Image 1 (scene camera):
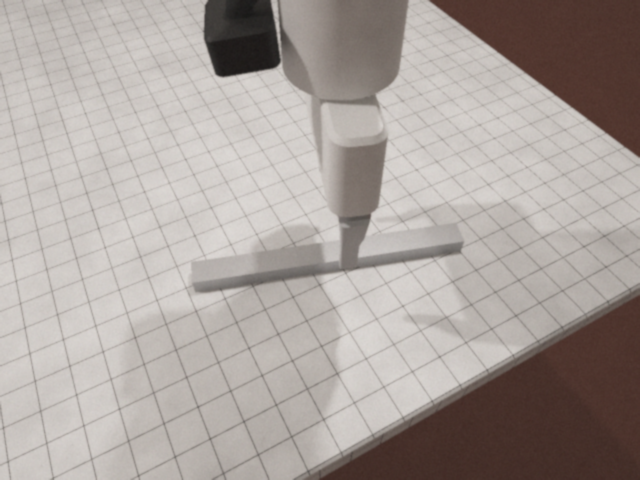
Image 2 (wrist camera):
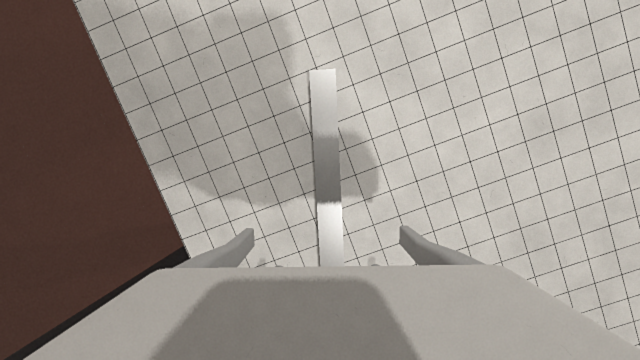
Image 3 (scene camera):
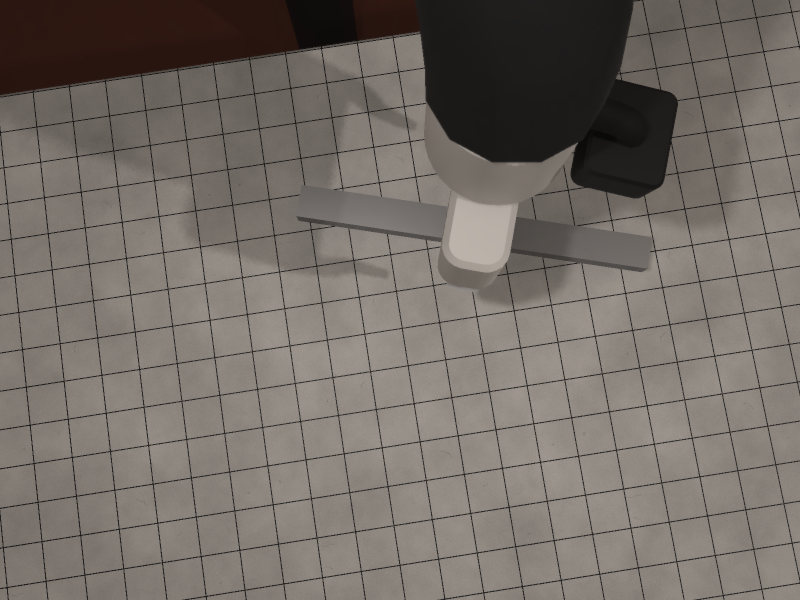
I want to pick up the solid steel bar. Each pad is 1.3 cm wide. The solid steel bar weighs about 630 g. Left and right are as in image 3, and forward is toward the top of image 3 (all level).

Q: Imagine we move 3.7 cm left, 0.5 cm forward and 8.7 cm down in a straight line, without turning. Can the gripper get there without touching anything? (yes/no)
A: no
